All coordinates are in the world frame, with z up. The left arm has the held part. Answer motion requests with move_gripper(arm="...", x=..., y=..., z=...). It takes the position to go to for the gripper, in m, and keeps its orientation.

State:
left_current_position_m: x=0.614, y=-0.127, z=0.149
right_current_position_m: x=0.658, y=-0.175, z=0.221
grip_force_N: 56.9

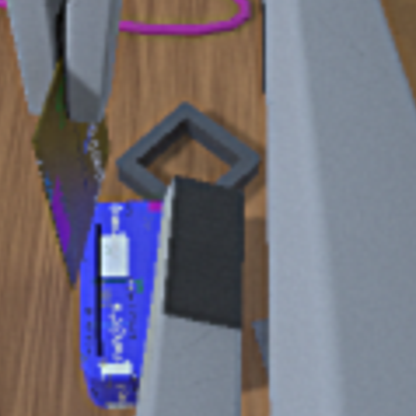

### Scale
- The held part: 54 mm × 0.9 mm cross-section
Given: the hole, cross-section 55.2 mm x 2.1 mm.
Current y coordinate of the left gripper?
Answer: -0.127 m
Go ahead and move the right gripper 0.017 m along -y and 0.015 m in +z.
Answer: move_gripper(arm="right", x=0.658, y=-0.192, z=0.236)
